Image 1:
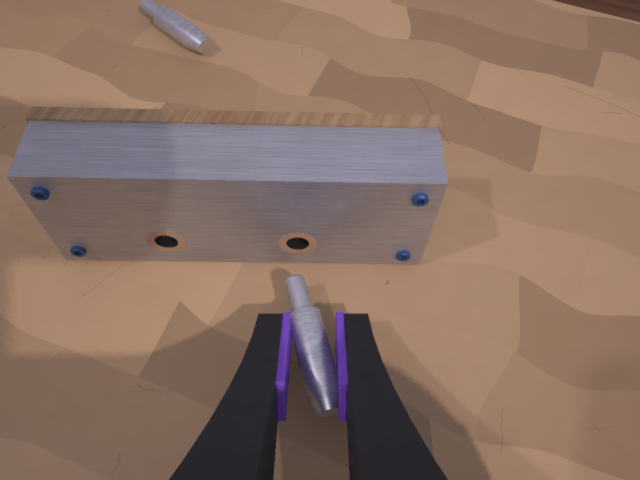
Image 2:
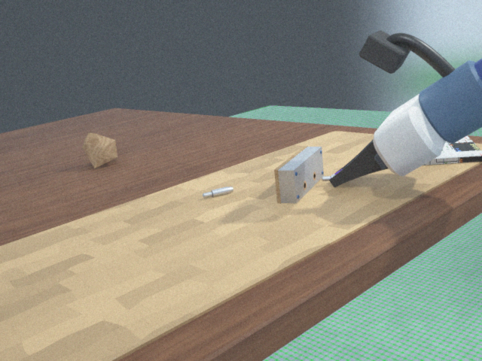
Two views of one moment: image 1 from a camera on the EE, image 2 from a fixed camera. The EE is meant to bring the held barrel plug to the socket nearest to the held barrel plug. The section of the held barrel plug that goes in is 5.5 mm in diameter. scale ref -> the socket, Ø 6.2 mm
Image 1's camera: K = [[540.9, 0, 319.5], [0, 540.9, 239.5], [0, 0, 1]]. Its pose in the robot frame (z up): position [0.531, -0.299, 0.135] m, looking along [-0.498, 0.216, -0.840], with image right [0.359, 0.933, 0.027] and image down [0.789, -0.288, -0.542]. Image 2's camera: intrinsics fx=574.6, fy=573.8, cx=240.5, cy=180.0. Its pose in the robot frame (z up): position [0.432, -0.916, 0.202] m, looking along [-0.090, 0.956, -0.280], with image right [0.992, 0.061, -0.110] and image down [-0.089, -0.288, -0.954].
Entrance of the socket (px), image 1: [297, 243]
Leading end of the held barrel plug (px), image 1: [294, 278]
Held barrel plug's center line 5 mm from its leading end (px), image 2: [326, 178]
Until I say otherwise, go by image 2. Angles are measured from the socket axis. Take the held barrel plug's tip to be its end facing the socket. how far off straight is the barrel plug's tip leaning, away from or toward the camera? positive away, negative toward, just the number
-13.6°
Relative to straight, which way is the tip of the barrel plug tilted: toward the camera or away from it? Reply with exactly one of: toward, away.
toward
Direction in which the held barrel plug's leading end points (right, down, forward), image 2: [-0.98, 0.06, 0.20]
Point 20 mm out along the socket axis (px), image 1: [296, 310]
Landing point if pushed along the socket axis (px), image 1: [294, 249]
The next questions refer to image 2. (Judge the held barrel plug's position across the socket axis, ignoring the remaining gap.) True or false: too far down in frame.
True
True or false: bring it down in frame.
False
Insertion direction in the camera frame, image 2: [-0.90, -0.02, 0.43]
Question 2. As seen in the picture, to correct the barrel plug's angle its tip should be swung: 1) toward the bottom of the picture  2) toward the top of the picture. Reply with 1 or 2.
2
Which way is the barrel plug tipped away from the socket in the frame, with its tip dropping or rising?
dropping
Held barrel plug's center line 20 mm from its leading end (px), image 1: [312, 347]
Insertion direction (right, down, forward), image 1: [0.00, -0.84, 0.54]
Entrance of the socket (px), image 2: [314, 176]
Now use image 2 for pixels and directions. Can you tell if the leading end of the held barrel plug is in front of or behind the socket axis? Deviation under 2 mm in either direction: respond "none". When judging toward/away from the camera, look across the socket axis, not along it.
none
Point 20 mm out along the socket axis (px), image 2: [331, 176]
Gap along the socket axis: 0.90 cm
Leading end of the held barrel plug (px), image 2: [322, 179]
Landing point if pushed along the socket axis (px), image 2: [314, 178]
